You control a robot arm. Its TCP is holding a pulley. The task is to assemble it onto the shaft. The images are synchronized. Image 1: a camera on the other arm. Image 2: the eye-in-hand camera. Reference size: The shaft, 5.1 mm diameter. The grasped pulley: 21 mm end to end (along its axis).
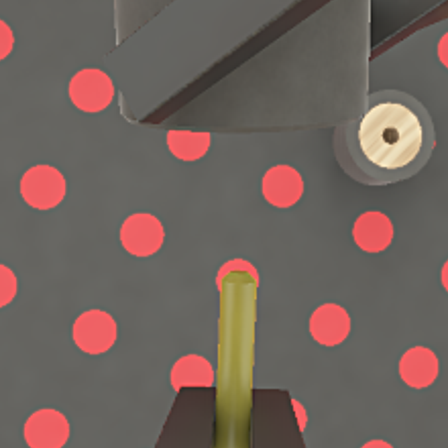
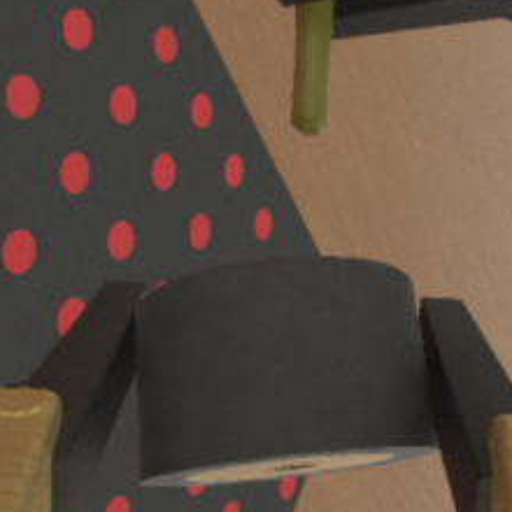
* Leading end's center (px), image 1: (243, 115)
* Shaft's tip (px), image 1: (239, 271)
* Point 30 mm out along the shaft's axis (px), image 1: (248, 56)
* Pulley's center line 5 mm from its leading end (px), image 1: (243, 80)
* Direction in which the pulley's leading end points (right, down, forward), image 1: [0.01, 0.96, 0.28]
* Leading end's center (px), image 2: (274, 294)
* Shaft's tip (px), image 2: (309, 131)
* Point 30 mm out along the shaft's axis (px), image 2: (298, 357)
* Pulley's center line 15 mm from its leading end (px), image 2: (286, 417)
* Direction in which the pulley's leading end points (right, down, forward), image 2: [-0.11, -0.91, 0.41]
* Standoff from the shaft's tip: 22.1 mm
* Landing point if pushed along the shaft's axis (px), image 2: (284, 134)
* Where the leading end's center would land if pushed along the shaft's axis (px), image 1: (237, 267)

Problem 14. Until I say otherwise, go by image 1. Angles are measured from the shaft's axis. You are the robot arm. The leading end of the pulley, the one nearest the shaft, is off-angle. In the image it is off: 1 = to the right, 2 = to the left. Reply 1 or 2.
1

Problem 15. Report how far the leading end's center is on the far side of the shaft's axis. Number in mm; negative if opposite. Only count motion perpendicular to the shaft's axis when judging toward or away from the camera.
3.7

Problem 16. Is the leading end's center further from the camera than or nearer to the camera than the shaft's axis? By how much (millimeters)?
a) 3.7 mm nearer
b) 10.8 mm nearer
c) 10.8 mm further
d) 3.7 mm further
d

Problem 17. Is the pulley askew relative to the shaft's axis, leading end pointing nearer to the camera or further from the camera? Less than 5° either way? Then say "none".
Further
